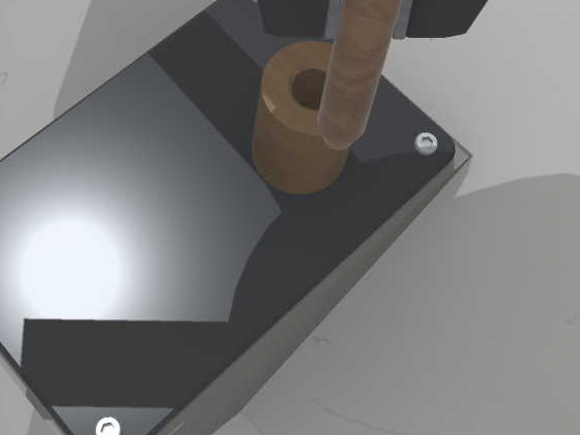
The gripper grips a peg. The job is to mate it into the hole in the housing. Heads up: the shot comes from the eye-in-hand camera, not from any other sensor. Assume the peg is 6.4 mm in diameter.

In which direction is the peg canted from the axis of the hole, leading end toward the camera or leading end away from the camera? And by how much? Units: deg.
8° toward

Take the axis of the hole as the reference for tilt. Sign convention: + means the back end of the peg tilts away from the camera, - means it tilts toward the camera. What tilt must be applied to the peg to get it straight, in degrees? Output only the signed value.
-8

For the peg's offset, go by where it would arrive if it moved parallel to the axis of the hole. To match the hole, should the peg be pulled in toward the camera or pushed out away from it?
Pushed out

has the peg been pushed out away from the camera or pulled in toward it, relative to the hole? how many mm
pulled in toward the camera, 19.5 mm

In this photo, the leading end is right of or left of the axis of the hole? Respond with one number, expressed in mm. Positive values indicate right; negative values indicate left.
5.4

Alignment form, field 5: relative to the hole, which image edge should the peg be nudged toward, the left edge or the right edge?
Left edge

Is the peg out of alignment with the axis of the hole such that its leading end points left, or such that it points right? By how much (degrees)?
2° right

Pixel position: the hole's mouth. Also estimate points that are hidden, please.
(315, 86)

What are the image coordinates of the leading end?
(337, 138)

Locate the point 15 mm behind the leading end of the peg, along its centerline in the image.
(354, 69)

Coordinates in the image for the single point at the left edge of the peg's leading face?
(324, 134)

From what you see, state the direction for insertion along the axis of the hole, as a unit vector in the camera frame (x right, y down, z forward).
[-0.03, 0.47, 0.88]

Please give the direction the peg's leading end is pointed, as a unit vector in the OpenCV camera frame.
[-0.03, 0.58, 0.81]

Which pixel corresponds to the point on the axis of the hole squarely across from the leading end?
(334, 13)
